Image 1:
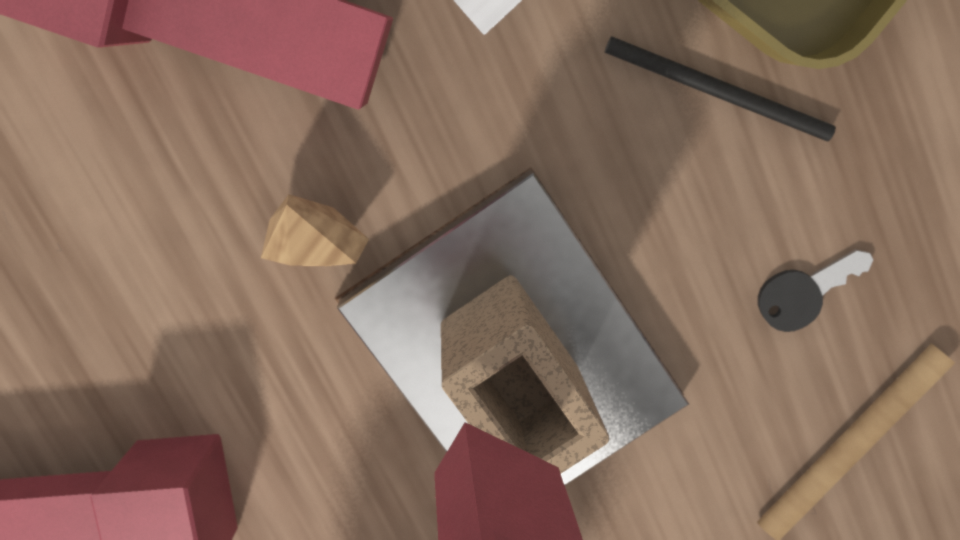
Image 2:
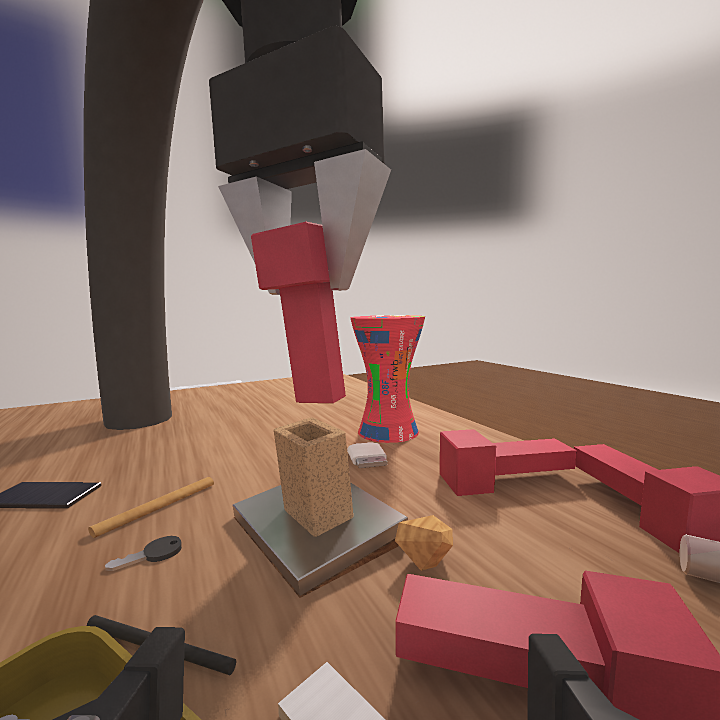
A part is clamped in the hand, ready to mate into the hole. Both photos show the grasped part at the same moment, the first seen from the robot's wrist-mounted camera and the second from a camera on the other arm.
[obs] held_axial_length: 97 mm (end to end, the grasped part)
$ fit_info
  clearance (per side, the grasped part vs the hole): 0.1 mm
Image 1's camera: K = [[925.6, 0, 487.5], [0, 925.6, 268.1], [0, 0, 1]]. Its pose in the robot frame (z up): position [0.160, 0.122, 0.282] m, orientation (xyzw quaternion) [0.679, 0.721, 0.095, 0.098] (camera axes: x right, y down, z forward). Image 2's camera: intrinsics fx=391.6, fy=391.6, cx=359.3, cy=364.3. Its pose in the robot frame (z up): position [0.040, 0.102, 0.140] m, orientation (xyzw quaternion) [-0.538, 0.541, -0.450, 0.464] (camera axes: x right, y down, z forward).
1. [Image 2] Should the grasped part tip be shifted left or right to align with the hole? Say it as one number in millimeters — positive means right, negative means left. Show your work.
Tip at x=321, y=399, hole at x=308, y=430
Gap along the axis ≈ 15.4 mm
Pushed straight in, it lands at x=323, y=424
Its miss has a component of 15.9 px right
Scale that way ≈ 1.7 px/mm
Offset = 15.9 / 1.7 = 9.4 mm
Answer: -9.4

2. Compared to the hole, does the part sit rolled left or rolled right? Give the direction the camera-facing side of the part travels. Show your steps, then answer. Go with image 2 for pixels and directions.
Across its tip, its midline runs from x=303, y=399 to x=339, y=400
Matched to the hole, that would run from x=310, y=396 to x=332, y=402
So it's rolled about 26° right
Answer: Right

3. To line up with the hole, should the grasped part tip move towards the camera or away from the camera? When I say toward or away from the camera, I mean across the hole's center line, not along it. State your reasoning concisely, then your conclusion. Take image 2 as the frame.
Image 2: tip at x=321, y=399, hole at x=308, y=430
Image 1: tip at x=496, y=469, hole at x=526, y=412
Let g be the gap along the axis, d the offset away from image 2's camera, and s the offset to the right in image 2
s ≈ 9.4 mm
In image 2 it looks 16.9 mm out along the axis: 0.93 g + 0.36 d - 0.01 s = 16.9
In image 1 it looks 11.2 mm out along the axis: 0.38 g + 0.91 d - 0.13 s = 11.2
Solving: g = 15.5 mm, d = 7.2 mm
Answer: Towards

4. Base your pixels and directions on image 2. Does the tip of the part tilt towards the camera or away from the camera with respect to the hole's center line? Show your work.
If it were straight, the part would be seen about 73° from end-on
It's seen about 76° from end-on
Its rear end leans 76 - 73 = 3° away from the camera, so its tip points towards the camera
Answer: Towards

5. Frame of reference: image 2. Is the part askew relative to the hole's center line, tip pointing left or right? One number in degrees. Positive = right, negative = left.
1

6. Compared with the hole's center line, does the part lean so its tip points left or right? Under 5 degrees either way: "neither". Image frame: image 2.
neither
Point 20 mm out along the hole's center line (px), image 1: x=535, y=445
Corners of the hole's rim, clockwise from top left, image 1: x=473, y=389, x=522, y=356, x=579, y=435, x=530, y=467
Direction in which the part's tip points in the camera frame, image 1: [-0.08, -0.26, 0.96]
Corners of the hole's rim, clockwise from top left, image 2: x=286, y=428, x=308, y=421, x=331, y=432, x=308, y=440
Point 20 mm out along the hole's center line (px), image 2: x=304, y=397
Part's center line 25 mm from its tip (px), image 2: x=315, y=358
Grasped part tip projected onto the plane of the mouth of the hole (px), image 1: x=492, y=442

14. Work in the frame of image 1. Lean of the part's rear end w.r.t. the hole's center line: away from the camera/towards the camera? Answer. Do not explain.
Away

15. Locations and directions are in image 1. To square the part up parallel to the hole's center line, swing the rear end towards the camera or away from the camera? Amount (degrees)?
3 degrees towards

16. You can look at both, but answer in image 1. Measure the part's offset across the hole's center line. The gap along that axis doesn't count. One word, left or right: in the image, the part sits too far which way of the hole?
left
